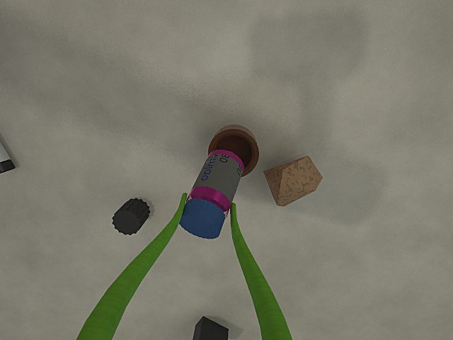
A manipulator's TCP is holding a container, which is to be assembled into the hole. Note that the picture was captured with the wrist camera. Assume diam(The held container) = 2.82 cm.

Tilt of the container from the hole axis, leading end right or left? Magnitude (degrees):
Right, 9.6°
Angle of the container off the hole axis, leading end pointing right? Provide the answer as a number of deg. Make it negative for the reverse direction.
+9.6
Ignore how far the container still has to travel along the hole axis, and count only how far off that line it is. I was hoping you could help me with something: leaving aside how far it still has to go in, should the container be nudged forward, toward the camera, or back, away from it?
forward
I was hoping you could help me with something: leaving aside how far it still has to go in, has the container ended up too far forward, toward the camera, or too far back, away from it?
back
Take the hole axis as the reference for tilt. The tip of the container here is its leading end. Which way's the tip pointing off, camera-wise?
Toward the camera.
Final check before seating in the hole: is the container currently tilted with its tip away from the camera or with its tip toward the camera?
It is tilted with its tip 31.8° toward the camera.
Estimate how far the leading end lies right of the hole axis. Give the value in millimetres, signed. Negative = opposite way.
-4.3
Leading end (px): (226, 161)
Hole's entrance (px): (233, 154)
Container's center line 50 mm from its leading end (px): (202, 217)
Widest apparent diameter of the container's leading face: 32 px
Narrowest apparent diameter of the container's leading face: 21 px
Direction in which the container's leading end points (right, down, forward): [0.30, -0.72, 0.62]
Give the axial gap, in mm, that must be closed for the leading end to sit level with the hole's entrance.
Unclear from nearly end-on: probably 0 to 10 mm. A look from the side would help.
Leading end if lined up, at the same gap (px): (233, 156)
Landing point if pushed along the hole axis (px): (226, 159)
